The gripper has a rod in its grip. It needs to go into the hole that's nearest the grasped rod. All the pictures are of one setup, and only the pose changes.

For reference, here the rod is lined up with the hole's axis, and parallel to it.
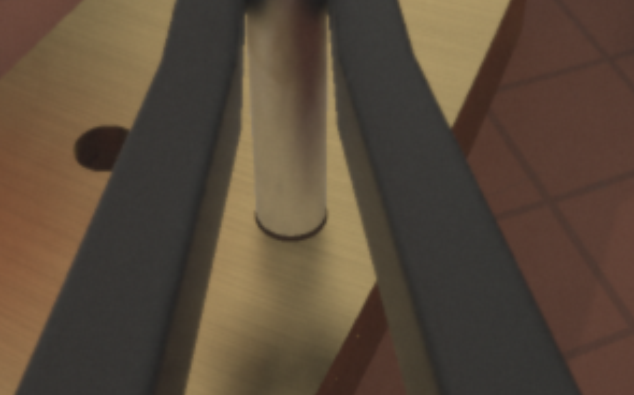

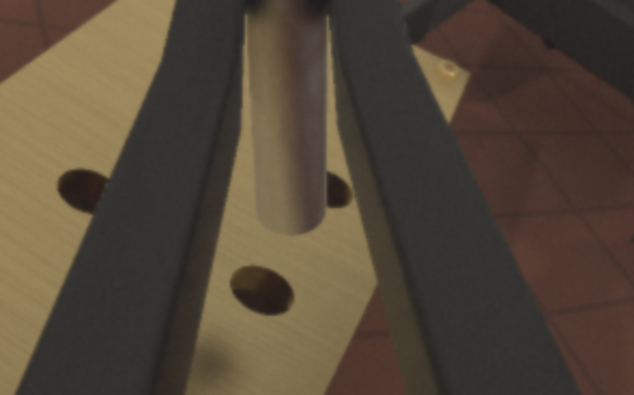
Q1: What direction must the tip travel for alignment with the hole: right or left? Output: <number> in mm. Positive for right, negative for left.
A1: 1.4
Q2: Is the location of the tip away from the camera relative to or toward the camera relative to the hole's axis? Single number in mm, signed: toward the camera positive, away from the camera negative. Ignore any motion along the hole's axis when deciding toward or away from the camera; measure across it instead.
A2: 1.4
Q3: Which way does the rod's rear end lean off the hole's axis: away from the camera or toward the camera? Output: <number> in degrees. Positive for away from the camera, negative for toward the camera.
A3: -14
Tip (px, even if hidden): (291, 213)
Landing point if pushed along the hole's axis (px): (252, 291)

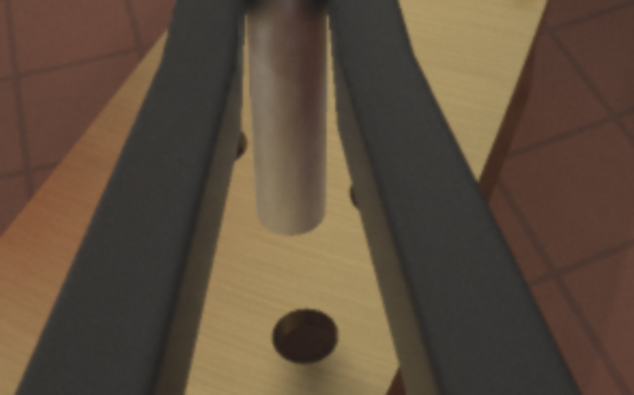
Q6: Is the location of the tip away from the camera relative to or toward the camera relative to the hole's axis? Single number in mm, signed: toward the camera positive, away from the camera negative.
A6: -7.4
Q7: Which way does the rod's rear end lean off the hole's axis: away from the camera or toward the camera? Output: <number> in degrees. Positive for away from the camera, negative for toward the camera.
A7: 4
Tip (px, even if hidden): (291, 213)
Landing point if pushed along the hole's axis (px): (302, 300)

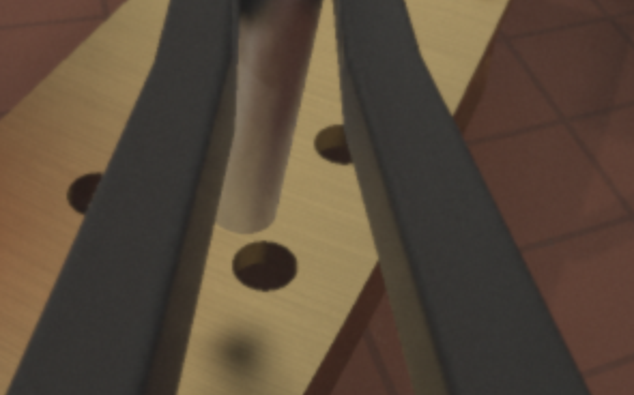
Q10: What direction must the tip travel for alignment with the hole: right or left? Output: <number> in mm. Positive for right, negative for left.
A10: 4.1
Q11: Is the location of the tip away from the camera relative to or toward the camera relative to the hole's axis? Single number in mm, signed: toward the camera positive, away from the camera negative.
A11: 4.7
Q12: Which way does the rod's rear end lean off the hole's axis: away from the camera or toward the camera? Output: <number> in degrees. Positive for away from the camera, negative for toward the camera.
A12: 0
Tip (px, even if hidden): (241, 211)
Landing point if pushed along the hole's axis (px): (239, 286)

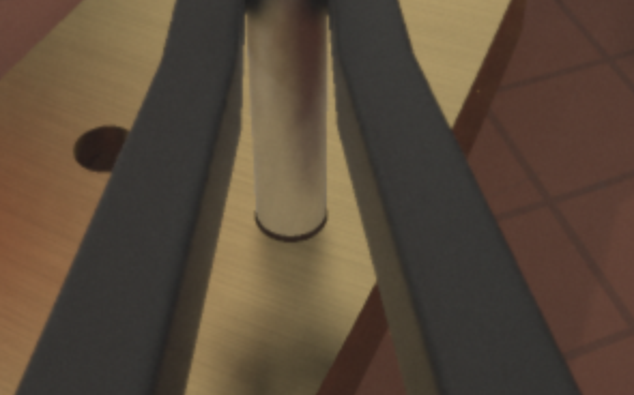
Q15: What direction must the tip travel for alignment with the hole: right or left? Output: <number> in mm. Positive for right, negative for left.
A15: 0.0
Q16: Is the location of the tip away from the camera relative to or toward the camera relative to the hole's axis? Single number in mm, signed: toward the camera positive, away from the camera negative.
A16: -0.1
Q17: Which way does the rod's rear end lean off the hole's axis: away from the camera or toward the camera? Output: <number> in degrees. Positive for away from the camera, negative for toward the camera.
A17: 0
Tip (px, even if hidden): (291, 213)
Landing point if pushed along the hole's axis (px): (291, 214)

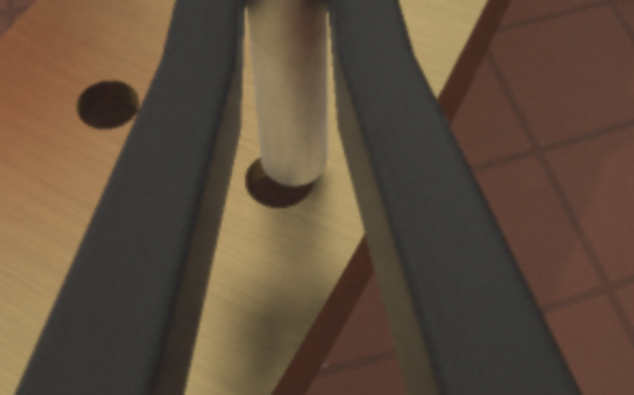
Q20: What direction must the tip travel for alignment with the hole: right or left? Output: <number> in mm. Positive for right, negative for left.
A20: -2.6
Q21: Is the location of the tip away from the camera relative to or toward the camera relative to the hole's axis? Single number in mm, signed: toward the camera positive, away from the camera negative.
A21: -2.3
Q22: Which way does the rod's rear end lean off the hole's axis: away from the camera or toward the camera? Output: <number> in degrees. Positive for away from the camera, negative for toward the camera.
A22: -5
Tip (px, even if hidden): (294, 160)
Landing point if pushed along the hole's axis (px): (294, 167)
